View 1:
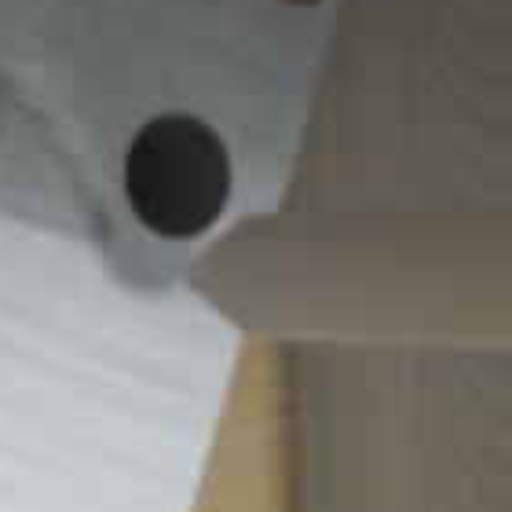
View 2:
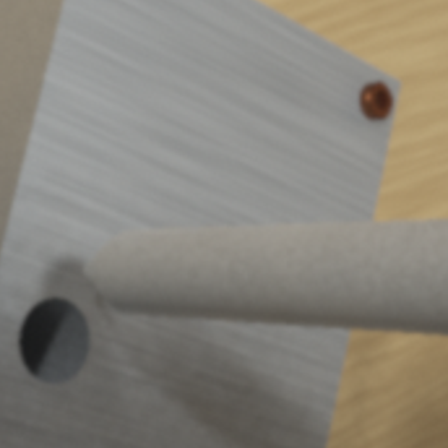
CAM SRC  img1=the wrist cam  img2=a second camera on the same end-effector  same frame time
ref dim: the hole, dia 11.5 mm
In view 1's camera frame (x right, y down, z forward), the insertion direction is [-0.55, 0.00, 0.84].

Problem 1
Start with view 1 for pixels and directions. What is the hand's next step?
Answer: Swing the held test tube's rear end 4° to the near side, pivoting on its leading end. Shift the held test tube 9 mm toward the top of the picture and 2 mm to the far side. Then slide it straight in.
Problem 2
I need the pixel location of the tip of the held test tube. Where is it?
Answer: (195, 276)
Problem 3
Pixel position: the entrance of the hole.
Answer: (178, 176)
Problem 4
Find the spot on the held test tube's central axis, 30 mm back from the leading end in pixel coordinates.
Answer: (436, 273)
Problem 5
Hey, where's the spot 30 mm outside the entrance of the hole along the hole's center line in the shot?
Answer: (383, 161)
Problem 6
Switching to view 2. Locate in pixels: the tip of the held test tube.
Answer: (92, 271)
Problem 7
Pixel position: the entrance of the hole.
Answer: (55, 340)
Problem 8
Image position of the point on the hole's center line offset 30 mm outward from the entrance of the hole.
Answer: (207, 349)
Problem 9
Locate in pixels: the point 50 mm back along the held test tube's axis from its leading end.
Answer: (372, 276)
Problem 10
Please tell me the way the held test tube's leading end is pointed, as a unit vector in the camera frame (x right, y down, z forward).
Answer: [-0.48, -0.02, 0.88]
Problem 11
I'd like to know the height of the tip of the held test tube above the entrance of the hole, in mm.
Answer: 6 mm
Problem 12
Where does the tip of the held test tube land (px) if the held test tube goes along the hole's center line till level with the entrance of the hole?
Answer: (64, 272)
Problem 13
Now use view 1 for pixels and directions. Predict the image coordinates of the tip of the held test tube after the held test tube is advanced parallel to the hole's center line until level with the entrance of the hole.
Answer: (159, 275)
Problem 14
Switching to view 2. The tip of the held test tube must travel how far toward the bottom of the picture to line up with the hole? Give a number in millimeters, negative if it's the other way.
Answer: 9
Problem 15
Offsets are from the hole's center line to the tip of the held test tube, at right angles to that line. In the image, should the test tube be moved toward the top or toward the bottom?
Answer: Bottom
